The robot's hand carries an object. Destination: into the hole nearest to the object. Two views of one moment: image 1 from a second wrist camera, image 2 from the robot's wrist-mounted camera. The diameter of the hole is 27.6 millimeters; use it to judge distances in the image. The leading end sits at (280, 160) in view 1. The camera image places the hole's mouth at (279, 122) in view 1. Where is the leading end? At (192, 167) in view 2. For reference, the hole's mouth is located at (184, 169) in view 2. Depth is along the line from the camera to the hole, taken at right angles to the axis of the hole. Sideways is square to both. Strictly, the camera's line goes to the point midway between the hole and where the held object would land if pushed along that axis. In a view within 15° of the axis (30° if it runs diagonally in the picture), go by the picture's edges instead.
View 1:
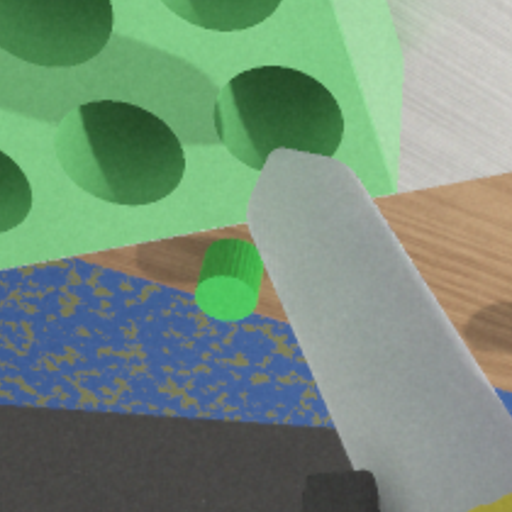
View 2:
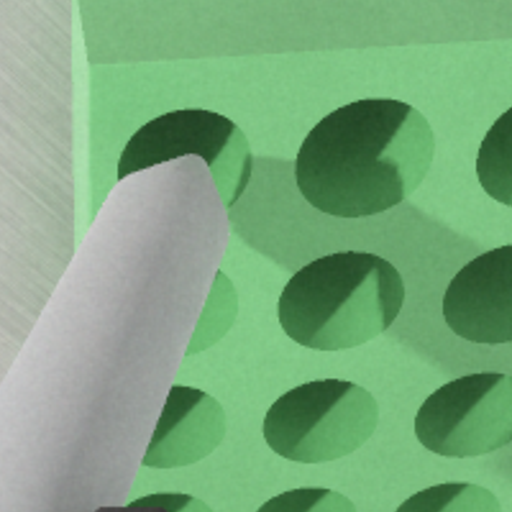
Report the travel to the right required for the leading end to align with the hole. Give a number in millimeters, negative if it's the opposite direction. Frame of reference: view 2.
-1.7
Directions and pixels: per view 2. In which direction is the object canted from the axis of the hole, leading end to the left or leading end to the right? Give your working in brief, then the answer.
Leading end at (192, 167)
50 mm back along its center line: (121, 315)
If it were straight, that would be at (236, 319)
The difference has a component of 109.8 px to the left
At about 6.17 px/mm, that's 109.8 / 6.17 = 17.8 mm
Its tail end leans asin(17.8 / 50) = 21° that way, so its leading end points to the right
=> right
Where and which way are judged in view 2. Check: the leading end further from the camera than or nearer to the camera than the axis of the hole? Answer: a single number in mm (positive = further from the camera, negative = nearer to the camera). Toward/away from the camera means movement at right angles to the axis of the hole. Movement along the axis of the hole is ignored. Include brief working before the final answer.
View 2: leading end at (192, 167), hole at (184, 169)
View 1: leading end at (280, 160), hole at (279, 122)
Let g be the gap along the axis, d the offset away from view 2's camera, and s the offset to the right in view 2
s ≈ 1.7 mm
In view 2 it looks 0.0 mm out along the axis: 0.52 g + 0.86 d - 0.01 s = 0.0
In view 1 it looks 7.7 mm out along the axis: 0.55 g - 0.59 d + 0.59 s = 7.7
Solving: g = 7.4 mm, d = -4.5 mm
=> -4.5
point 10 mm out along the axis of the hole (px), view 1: (273, 149)
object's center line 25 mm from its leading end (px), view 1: (311, 218)
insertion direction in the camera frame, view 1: [-0.03, -0.66, 0.75]
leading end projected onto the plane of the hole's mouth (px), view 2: (187, 149)
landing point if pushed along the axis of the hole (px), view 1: (284, 141)
